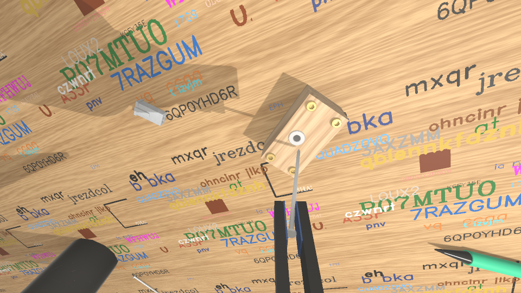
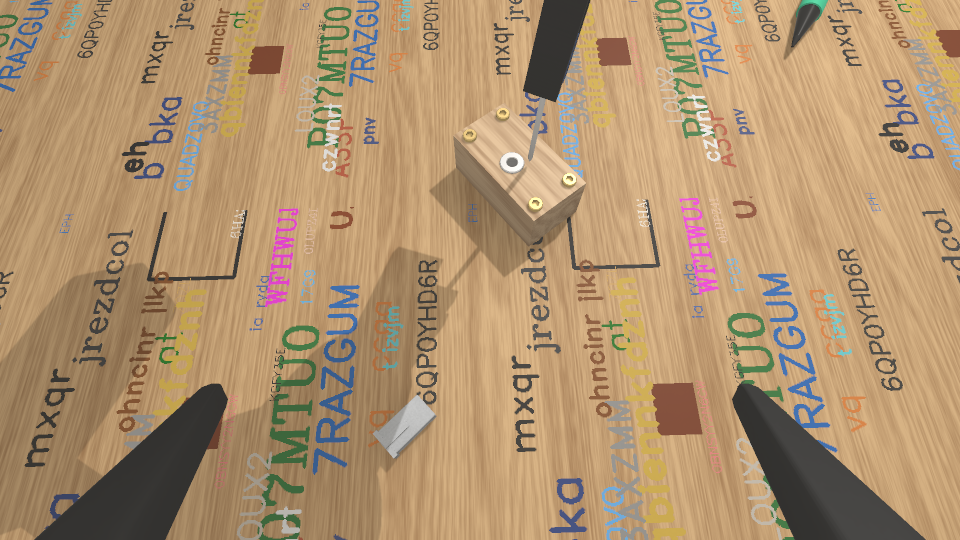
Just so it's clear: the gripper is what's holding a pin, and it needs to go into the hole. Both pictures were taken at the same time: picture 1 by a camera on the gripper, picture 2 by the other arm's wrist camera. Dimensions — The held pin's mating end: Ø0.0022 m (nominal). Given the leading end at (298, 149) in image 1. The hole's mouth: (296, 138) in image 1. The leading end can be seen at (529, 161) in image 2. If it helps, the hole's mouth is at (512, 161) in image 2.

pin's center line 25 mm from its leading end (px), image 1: (296, 171)
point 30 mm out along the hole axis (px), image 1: (297, 163)
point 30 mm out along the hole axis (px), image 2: (516, 117)
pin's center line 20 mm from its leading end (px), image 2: (534, 136)
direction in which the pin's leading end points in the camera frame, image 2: [-0.02, 0.30, 0.95]
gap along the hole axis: 1.4 mm
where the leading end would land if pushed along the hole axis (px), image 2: (529, 163)
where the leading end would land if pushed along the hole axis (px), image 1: (298, 148)

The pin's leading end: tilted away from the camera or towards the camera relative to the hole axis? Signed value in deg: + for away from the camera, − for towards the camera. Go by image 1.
-2

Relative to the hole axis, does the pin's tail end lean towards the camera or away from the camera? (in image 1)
away

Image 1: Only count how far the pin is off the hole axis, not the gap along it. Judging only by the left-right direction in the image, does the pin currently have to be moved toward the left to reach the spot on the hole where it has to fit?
Yes

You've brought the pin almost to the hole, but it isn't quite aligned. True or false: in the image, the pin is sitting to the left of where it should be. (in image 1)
False

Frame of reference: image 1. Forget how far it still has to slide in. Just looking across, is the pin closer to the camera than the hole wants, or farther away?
farther away

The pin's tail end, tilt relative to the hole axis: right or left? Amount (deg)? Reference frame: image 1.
4 deg left
